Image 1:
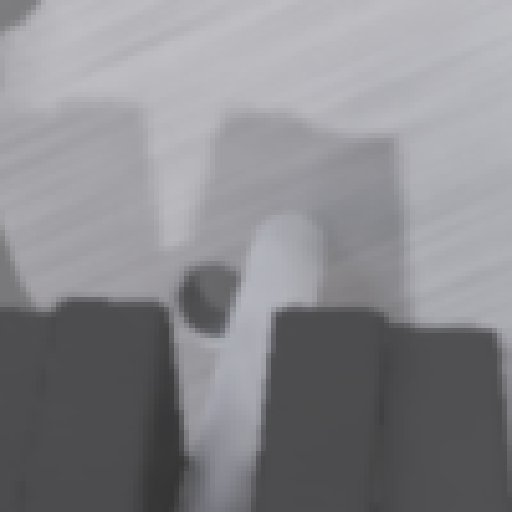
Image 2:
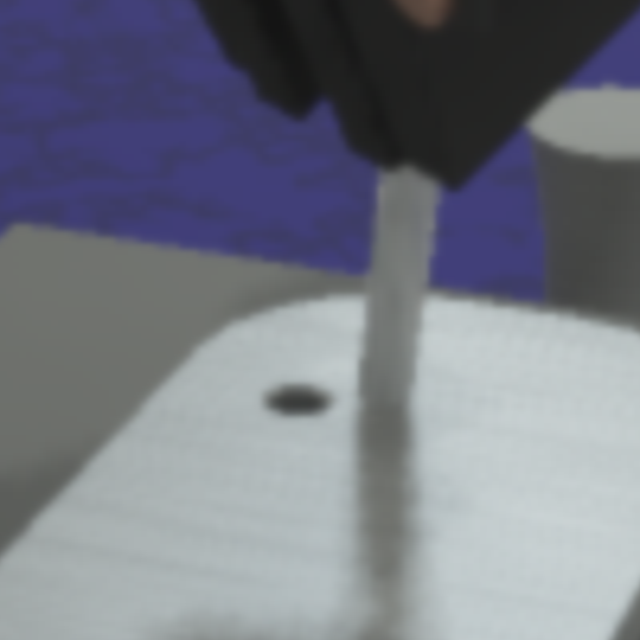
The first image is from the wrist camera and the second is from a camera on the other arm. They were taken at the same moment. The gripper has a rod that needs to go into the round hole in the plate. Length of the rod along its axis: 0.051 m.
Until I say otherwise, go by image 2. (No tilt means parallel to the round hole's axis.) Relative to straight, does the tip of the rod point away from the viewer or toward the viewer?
away
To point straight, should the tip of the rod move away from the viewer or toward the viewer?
toward
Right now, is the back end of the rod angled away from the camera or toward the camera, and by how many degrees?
Toward the camera, 6 degrees
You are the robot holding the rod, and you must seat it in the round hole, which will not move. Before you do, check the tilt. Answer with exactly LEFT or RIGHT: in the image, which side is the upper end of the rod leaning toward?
RIGHT
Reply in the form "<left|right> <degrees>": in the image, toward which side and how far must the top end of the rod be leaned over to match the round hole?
left 5
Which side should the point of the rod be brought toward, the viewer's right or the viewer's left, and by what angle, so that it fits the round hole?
The viewer's right, 5°
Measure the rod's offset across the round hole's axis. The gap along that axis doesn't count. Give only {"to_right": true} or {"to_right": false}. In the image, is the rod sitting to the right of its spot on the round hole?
{"to_right": true}
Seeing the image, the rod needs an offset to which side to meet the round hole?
The left
